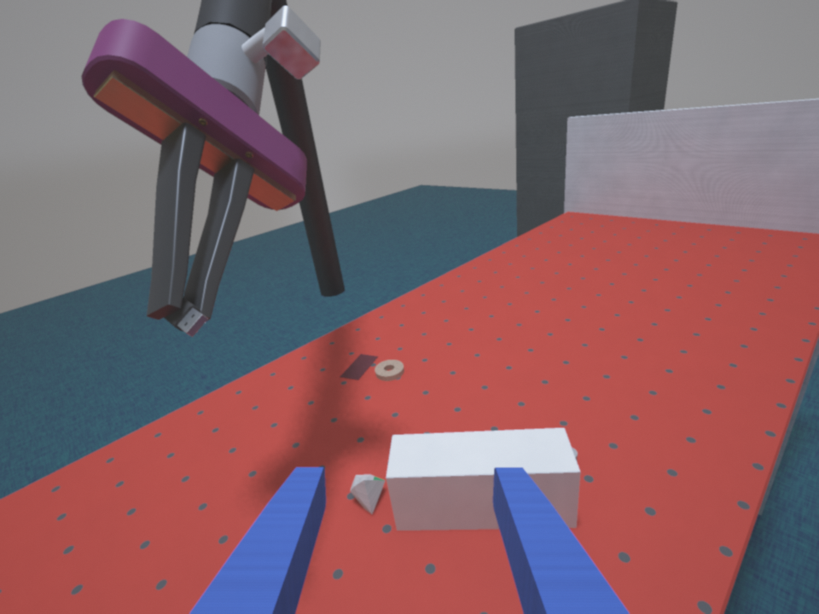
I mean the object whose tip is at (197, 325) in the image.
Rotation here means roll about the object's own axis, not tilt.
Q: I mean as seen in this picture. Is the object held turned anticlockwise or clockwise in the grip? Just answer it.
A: clockwise
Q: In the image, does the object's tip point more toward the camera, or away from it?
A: toward
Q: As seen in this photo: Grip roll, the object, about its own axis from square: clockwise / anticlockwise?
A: clockwise
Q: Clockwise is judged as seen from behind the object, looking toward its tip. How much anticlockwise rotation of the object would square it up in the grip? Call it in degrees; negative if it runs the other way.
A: -15
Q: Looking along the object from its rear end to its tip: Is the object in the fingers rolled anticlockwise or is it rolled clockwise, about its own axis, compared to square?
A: anticlockwise
